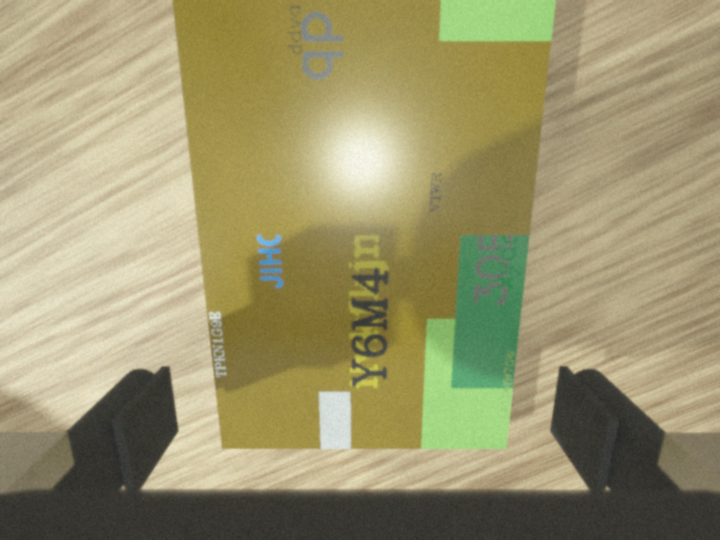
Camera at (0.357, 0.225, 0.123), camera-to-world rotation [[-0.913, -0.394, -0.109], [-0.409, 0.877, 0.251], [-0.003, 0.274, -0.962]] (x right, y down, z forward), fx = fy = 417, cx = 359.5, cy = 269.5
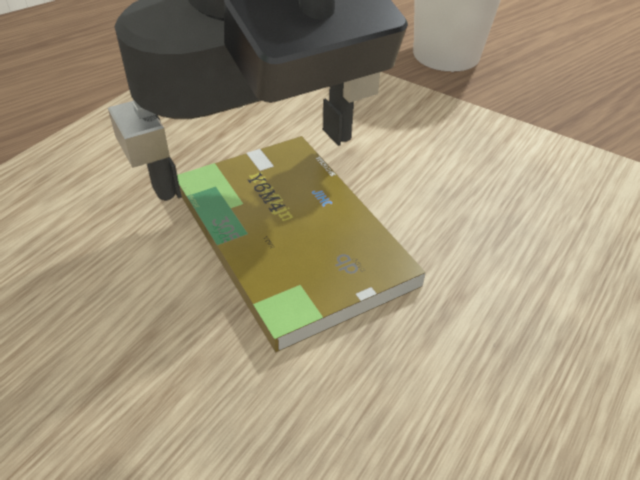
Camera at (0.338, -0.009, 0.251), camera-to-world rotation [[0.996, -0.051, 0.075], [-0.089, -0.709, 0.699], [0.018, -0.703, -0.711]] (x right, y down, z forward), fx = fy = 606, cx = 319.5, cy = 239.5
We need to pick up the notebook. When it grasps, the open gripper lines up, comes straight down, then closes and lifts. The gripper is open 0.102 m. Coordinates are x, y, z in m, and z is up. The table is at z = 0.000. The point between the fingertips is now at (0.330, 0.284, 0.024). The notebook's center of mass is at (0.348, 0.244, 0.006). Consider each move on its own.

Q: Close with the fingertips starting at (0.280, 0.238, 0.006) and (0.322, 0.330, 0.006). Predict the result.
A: It slips out as the fingers close.

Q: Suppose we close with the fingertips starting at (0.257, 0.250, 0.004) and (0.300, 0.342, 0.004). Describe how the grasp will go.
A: It slips out as the fingers close.

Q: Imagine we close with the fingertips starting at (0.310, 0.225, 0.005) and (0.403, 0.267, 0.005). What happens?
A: A finger hits the notebook on the way in.
